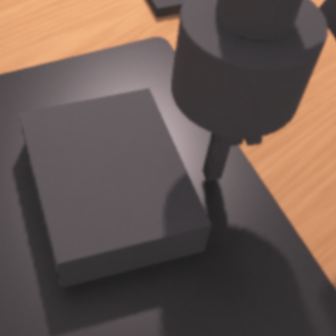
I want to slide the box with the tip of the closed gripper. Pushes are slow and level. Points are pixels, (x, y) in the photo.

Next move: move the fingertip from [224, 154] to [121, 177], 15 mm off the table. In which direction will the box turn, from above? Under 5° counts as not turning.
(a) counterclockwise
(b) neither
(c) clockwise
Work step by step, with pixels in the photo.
In the photo, it goes mostly left.
The center of mass is at [108, 179].
The push's line passes through the center of mass.
Pushing left, through the center of mass, slides it with almost no turn.
Answer: b
